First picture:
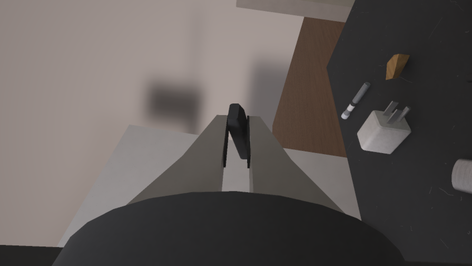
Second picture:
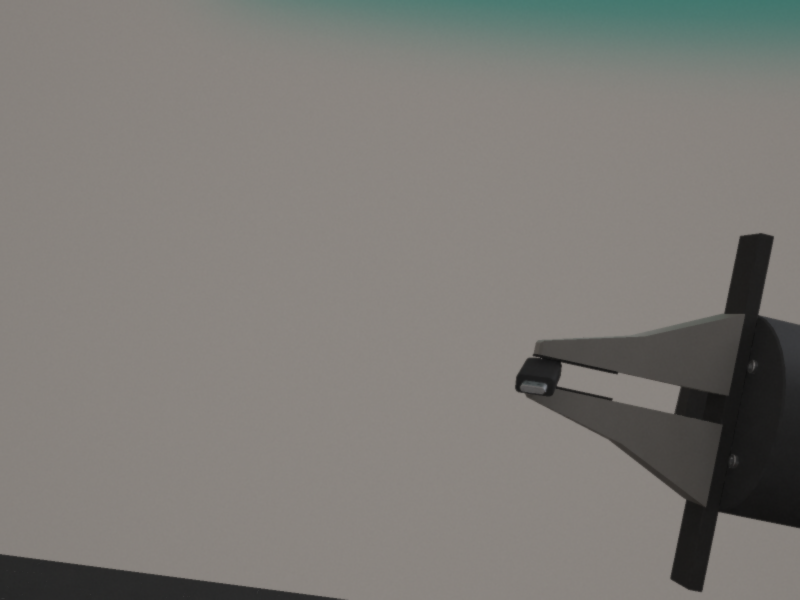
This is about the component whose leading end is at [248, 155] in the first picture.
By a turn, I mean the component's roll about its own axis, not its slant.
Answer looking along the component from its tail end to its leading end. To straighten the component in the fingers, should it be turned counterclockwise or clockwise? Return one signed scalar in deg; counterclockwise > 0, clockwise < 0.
5

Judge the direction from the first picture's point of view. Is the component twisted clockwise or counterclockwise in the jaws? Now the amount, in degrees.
5° clockwise
